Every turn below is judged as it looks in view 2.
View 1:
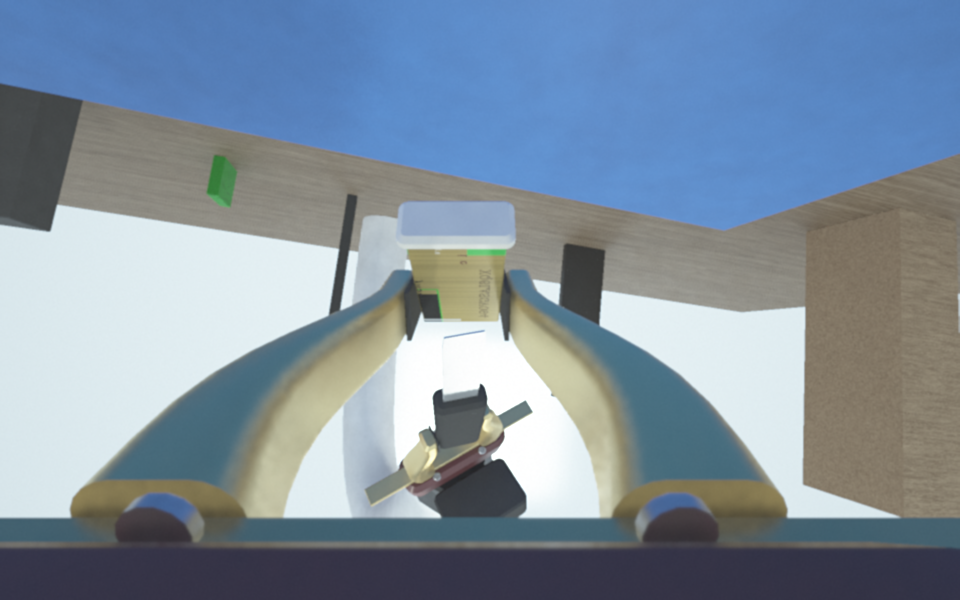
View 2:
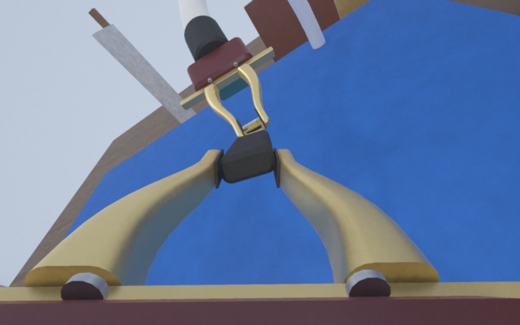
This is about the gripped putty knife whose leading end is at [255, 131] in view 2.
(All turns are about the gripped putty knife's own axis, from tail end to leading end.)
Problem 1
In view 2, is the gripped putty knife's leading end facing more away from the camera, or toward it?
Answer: Away
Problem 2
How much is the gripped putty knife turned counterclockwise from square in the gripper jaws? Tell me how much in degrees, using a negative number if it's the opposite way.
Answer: +17
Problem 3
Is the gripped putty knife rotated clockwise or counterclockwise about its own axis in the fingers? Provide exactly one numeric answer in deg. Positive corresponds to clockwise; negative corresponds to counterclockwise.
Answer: -17
